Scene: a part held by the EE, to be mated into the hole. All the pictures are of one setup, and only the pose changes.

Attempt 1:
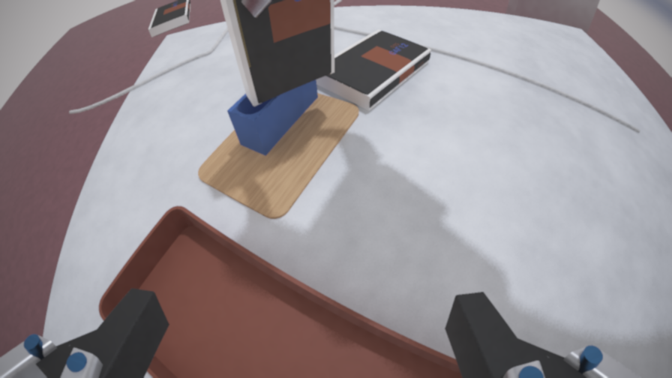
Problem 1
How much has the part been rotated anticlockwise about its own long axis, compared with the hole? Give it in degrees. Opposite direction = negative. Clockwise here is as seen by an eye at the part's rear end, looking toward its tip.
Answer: -29
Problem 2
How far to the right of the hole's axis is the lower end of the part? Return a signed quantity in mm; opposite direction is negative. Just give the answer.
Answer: +14.3
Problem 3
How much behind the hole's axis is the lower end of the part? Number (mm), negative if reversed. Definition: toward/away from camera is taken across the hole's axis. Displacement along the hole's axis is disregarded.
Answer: -5.7

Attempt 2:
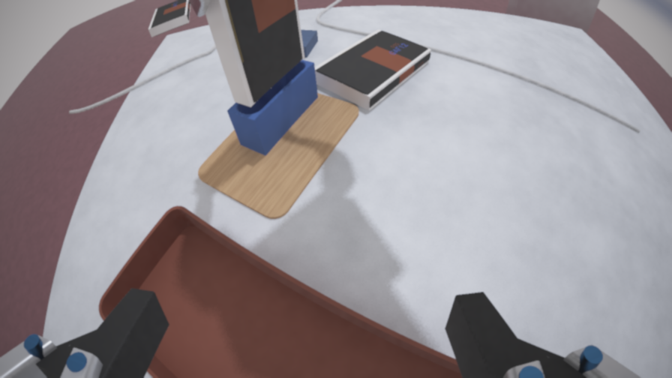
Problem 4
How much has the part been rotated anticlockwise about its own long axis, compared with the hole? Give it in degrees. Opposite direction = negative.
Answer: 0
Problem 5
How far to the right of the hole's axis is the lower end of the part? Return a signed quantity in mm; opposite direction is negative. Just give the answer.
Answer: +0.6
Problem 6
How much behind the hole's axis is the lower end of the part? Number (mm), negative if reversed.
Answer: -0.5

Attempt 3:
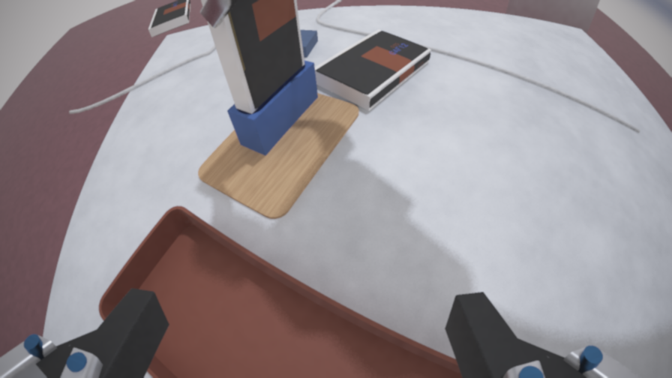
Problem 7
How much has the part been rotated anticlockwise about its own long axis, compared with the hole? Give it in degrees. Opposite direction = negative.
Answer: 0
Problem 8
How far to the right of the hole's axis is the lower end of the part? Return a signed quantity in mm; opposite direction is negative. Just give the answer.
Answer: 0.0
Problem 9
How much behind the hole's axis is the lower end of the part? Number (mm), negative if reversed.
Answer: 0.0

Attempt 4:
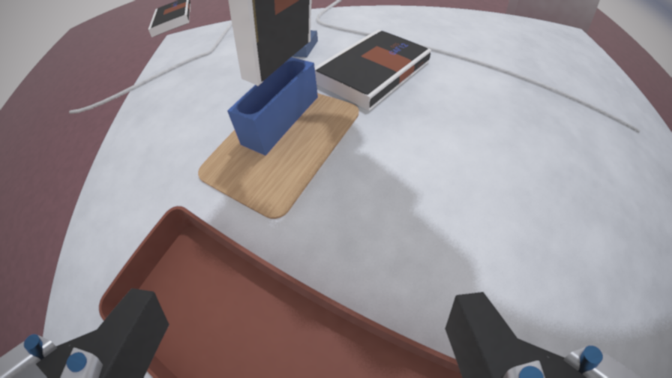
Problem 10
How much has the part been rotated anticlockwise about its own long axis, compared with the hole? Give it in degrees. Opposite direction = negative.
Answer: 0
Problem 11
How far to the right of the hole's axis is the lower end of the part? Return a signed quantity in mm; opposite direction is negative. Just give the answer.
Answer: +8.4
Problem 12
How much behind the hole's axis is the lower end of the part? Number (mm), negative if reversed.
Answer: +11.9
